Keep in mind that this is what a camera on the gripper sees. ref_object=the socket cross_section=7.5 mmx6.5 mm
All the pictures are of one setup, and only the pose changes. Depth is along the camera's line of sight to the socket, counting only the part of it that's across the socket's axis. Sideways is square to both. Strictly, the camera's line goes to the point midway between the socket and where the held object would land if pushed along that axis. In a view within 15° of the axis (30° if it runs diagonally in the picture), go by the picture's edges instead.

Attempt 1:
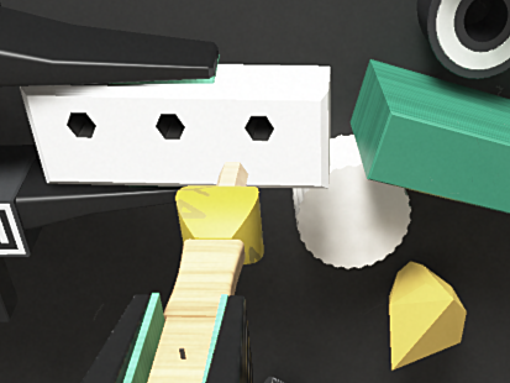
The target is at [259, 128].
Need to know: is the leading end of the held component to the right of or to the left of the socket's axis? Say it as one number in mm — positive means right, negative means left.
-3.3

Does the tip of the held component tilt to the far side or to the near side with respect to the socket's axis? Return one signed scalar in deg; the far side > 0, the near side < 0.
0

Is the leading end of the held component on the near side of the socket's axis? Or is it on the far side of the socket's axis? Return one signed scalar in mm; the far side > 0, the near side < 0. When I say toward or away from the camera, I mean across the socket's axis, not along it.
-1.2

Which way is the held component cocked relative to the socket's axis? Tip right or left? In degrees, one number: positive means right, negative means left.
0
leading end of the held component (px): [234, 173]

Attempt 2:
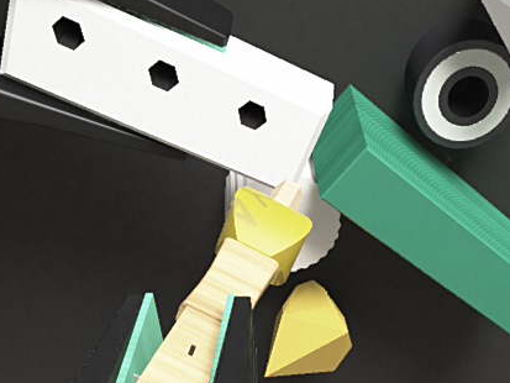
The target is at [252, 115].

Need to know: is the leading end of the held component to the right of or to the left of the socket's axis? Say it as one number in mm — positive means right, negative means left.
11.5

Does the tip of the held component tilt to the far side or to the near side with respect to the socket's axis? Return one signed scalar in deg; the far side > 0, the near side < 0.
2

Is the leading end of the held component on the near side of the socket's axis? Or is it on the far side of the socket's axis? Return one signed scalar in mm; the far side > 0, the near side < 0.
2.9

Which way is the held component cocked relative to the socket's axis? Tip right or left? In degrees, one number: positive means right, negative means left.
11
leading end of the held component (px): [289, 192]

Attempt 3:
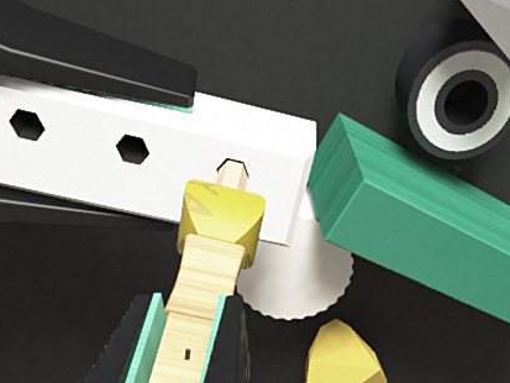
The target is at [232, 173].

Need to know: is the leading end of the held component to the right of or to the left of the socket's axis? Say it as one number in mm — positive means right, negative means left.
0.2

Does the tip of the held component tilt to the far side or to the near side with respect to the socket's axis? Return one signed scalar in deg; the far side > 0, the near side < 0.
-1

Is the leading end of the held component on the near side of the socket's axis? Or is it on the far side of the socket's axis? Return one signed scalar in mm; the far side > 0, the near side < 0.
-1.6

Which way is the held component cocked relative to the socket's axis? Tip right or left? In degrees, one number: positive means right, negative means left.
3
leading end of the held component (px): [233, 173]

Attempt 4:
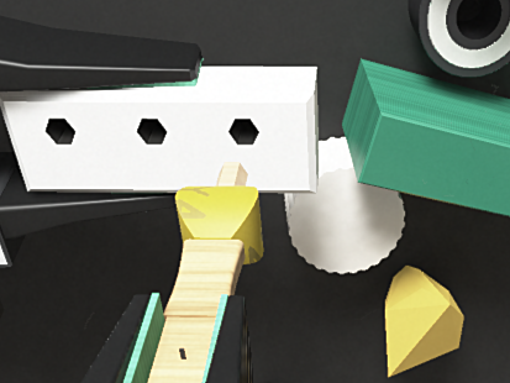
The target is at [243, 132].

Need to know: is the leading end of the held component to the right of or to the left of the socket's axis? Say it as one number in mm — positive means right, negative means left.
0.0

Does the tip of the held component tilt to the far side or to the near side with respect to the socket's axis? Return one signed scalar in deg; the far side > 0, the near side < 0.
0

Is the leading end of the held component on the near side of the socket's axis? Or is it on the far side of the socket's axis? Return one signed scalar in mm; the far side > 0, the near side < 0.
0.0

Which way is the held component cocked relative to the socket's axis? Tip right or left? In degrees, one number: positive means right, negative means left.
0
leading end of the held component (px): [233, 173]

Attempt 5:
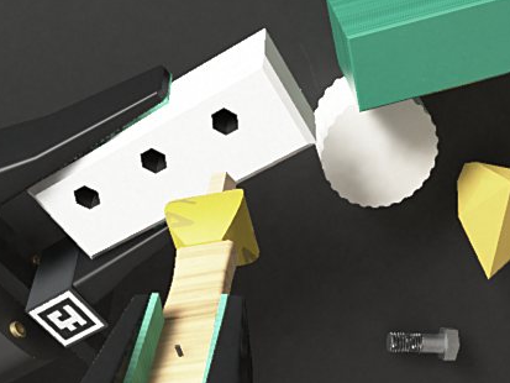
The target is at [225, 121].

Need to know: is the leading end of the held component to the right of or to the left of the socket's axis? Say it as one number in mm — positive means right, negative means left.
0.9

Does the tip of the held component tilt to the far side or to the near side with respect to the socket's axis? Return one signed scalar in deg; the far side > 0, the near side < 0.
5

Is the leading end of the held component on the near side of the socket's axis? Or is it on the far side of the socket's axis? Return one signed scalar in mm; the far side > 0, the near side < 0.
-1.4

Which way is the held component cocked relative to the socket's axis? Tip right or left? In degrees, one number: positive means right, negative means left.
3
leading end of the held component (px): [222, 183]

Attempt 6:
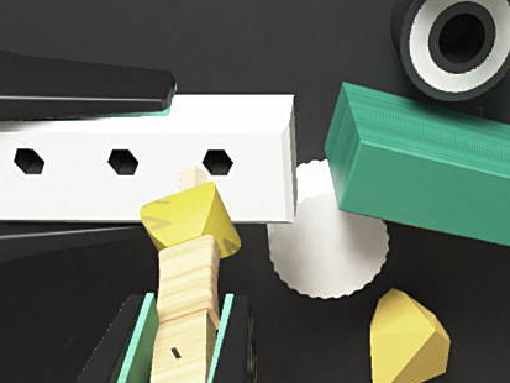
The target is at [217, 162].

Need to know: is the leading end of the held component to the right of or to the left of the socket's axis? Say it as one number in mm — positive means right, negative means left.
-4.0

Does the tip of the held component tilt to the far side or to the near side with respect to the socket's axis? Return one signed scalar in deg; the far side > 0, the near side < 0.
4

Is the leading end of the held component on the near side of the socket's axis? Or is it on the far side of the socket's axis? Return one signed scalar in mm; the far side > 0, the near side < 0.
-0.1

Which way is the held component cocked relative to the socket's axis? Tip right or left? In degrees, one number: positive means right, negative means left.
-7
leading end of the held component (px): [193, 178]

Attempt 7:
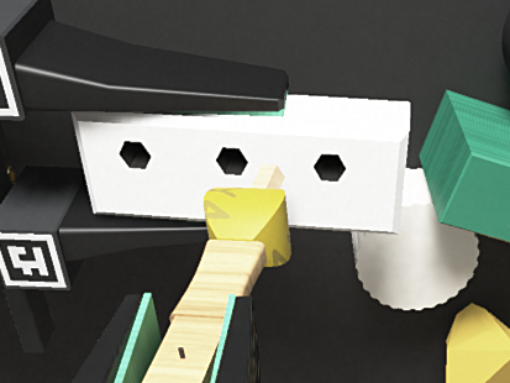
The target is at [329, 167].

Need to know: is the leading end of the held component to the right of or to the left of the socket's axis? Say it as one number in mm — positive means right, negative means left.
-12.1

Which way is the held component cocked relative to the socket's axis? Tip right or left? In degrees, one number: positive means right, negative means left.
4
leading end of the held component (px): [270, 175]

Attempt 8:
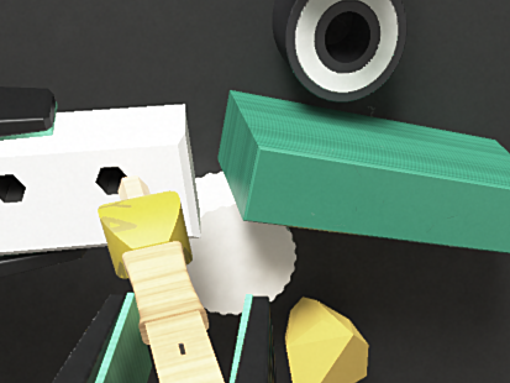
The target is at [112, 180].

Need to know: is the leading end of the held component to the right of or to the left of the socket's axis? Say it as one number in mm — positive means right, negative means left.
4.3

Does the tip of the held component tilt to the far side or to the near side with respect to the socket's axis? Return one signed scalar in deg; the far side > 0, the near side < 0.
4

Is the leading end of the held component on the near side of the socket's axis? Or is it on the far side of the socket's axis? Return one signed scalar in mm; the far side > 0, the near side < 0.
0.4

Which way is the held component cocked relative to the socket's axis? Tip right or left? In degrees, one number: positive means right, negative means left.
-9
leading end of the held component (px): [132, 187]
